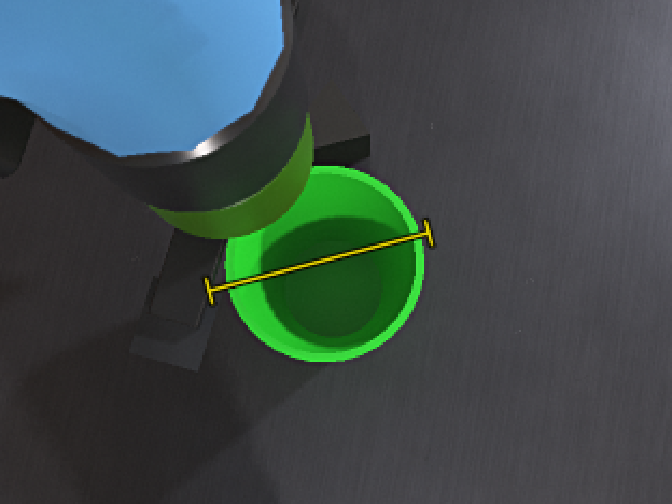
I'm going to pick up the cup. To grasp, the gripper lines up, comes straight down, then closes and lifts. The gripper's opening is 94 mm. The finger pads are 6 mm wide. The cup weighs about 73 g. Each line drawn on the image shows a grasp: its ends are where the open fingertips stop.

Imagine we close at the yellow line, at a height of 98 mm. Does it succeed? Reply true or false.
false
